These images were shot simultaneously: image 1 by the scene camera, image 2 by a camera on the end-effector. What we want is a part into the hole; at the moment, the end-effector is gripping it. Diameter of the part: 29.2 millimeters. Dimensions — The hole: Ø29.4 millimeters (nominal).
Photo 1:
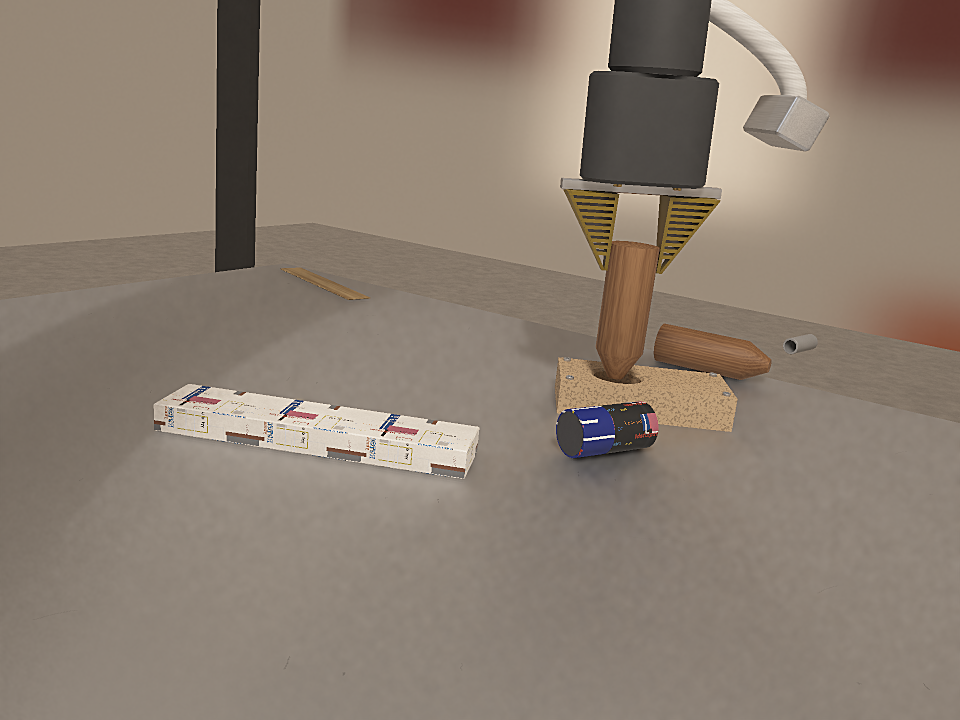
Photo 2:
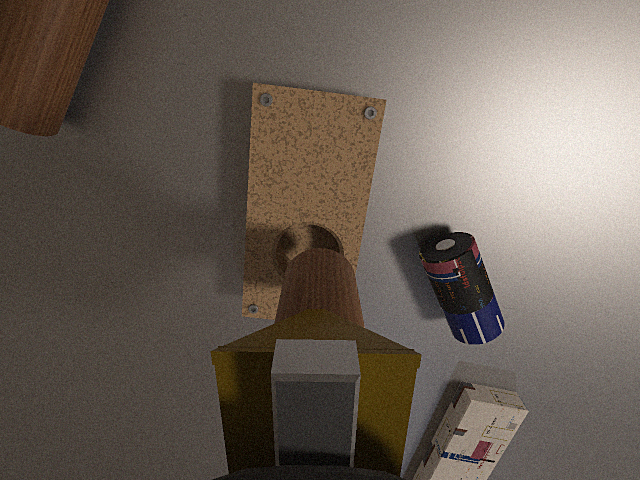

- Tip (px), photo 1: [615, 377]
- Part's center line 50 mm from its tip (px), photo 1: [627, 297]
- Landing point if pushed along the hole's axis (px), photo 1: [615, 377]
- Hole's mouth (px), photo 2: [307, 256]
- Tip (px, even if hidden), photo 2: [319, 262]
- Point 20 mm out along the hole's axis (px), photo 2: [306, 277]
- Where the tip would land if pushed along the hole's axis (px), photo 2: [319, 261]
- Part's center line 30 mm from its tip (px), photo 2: [319, 296]
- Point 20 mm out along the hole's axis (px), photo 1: [622, 344]
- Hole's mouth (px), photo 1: [617, 375]
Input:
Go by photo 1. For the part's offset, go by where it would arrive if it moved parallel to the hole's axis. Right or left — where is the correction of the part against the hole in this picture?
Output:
Right
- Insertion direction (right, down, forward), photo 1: [-0.09, 0.96, 0.28]
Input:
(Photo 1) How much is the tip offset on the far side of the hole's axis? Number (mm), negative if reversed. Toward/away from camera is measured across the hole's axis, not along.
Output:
-6.0
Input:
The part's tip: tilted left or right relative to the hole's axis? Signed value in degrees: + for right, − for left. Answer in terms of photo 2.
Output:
0
